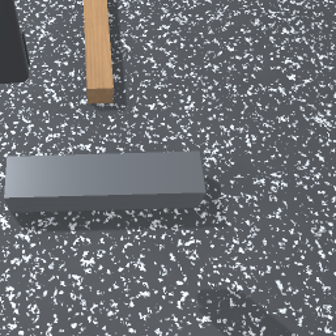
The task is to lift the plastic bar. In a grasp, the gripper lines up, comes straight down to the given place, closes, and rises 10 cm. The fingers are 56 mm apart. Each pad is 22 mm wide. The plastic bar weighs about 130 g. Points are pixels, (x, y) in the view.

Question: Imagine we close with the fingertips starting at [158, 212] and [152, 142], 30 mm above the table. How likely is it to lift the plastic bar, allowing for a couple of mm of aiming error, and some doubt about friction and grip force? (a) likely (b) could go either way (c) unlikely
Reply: b
